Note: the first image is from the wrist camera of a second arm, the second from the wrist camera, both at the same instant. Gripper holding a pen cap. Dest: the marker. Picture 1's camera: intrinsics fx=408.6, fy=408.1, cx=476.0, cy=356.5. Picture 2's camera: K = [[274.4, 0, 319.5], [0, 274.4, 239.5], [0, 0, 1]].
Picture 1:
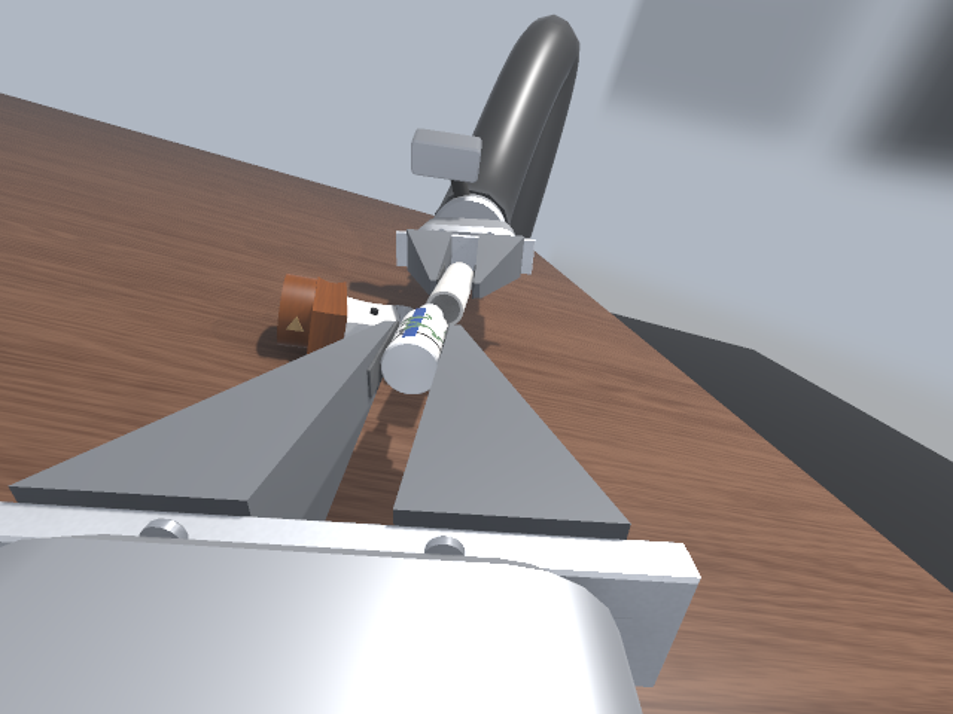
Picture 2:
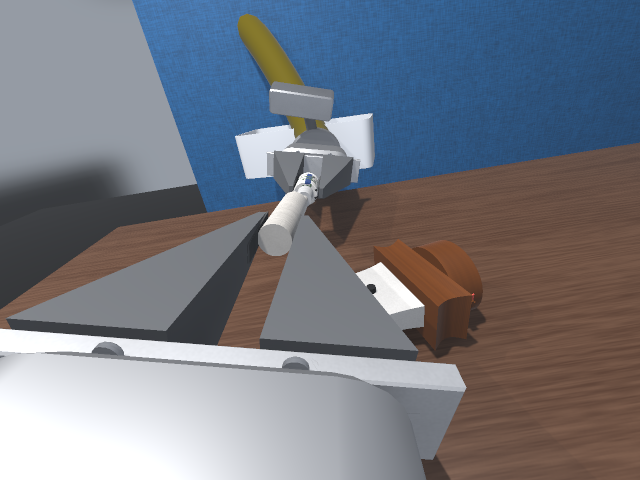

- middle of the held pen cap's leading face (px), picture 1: (444, 309)
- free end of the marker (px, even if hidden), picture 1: (432, 308)
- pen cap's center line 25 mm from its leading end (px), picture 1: (452, 292)
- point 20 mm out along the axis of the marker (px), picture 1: (438, 294)
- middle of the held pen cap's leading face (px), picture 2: (294, 203)
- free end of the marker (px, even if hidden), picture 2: (302, 204)
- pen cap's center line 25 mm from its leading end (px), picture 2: (287, 217)
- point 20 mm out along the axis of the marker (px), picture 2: (299, 214)
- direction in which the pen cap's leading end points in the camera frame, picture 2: [0.08, -0.42, 0.90]
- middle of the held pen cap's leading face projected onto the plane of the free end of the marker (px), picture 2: (294, 203)
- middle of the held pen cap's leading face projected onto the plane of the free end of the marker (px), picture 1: (444, 309)
